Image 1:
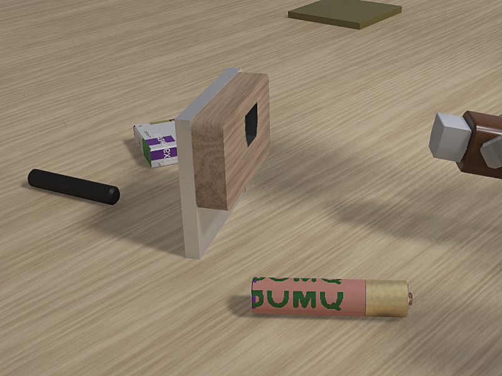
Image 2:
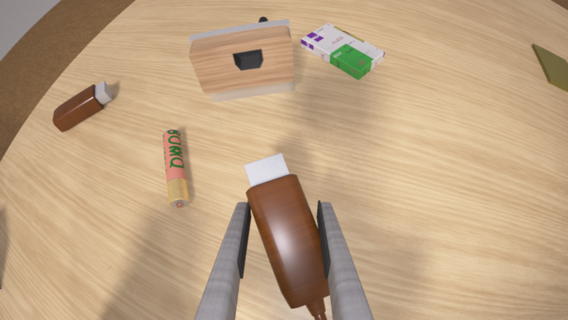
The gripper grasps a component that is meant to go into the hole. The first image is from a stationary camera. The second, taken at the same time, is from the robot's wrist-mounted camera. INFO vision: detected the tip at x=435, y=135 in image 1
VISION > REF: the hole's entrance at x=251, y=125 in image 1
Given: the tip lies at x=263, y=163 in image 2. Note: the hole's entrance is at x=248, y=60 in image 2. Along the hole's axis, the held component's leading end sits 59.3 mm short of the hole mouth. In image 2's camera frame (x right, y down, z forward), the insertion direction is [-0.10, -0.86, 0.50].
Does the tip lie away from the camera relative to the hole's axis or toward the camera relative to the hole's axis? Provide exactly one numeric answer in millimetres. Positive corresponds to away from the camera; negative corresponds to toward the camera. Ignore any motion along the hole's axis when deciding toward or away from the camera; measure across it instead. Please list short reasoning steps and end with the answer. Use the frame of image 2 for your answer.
Image 2: tip at x=263, y=163, hole at x=248, y=60
Image 1: tip at x=435, y=135, hole at x=251, y=125
Let g be the gap along the axis, d the offset away from image 2's camera, and s the offset to the right in image 2
s ≈ 3.6 mm
In image 2 it looks 36.7 mm out along the axis: 0.63 g + 0.78 d - 0.02 s = 36.7
In image 1 it looks 57.9 mm out along the axis: 0.96 g + 0.08 d + 0.27 s = 57.9
Solving: g = 59.4 mm, d = -0.8 mm
=> -0.8
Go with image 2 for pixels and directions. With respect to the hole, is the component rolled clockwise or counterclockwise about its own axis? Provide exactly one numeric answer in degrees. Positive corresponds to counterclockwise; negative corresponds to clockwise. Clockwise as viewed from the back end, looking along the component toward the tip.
-5
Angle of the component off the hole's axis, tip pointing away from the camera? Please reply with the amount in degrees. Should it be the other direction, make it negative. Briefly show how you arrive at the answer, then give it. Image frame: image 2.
If it were straight, the component would be seen about 60° from end-on
It's seen about 71° from end-on
Its back end leans 71 - 60 = 11° away from the camera, so its tip points toward the camera
=> -11
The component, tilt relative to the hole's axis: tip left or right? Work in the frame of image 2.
Left
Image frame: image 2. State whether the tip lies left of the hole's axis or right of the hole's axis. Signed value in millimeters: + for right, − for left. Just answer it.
3.6
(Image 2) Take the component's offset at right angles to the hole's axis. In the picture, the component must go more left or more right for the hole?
More left
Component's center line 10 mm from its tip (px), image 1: x=466, y=141
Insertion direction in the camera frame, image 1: [-0.95, -0.10, 0.28]
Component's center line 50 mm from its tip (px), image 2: x=312, y=297
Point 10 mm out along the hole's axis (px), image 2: x=248, y=73
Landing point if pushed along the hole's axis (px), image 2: x=255, y=59
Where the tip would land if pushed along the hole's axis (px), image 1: x=254, y=121
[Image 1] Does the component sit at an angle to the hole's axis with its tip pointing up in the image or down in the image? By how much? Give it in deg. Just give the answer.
Up, 6 degrees
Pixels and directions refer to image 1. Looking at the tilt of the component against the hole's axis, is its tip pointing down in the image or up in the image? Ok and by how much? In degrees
Up, 6 degrees
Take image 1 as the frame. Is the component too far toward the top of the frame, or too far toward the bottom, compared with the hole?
Too far toward the top
